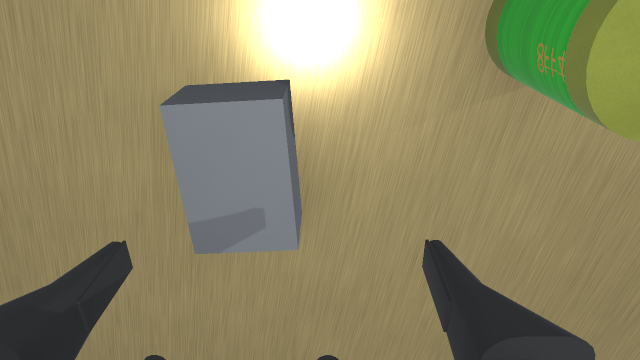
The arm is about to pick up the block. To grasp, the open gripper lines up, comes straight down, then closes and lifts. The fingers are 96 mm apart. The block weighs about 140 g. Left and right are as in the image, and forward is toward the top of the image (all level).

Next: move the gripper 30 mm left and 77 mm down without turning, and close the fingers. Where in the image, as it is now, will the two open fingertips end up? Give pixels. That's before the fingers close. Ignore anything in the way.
(136, 159) and (328, 158)

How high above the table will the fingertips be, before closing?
21 mm

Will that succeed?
Yes

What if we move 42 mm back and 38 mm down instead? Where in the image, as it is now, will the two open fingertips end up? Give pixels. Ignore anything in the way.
(184, 277) and (395, 276)

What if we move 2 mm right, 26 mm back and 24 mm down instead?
(172, 269) and (407, 268)

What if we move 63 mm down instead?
(187, 172) and (394, 170)

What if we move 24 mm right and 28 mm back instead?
(213, 319) and (483, 319)
